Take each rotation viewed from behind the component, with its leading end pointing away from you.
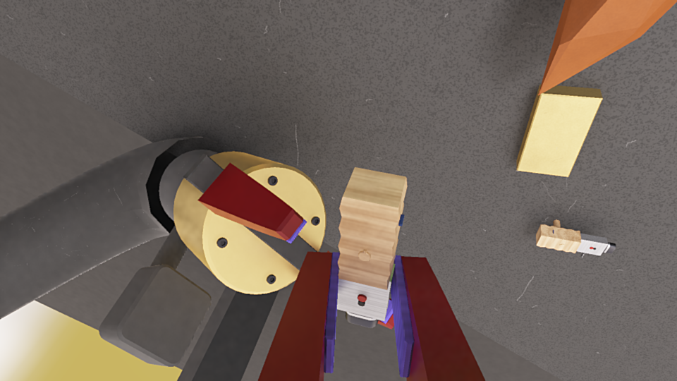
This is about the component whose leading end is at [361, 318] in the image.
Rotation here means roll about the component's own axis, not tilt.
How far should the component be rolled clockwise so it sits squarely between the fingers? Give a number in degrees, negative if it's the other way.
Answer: -13

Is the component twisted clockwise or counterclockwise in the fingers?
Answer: Clockwise
